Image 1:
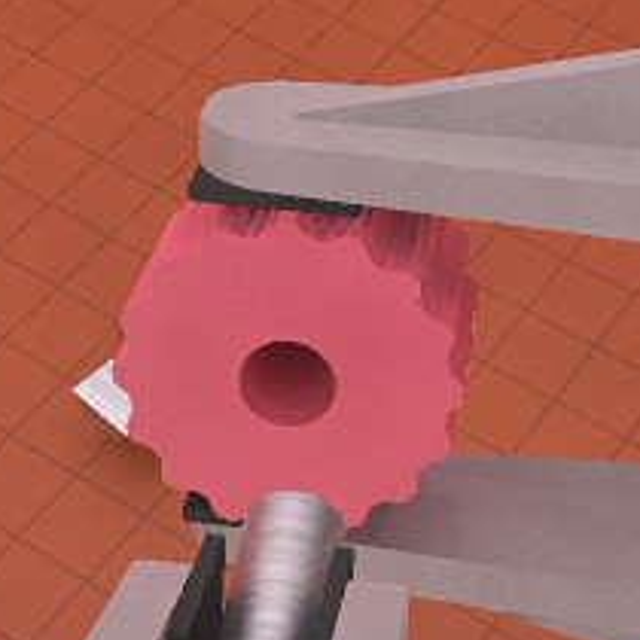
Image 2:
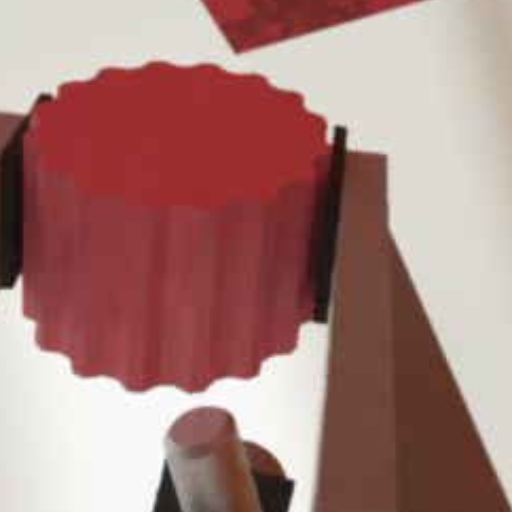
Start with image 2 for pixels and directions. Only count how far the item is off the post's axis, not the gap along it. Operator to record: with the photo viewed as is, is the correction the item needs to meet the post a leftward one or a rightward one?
Leftward
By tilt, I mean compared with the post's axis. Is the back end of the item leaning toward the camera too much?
Yes
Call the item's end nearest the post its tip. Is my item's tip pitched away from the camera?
Yes.
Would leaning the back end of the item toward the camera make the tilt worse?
Yes
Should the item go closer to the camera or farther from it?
Closer
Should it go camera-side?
Yes.
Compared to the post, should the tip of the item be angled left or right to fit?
Right.
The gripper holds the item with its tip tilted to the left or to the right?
The tip is tilted to the left.
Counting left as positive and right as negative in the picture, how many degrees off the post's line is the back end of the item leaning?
-16.4°
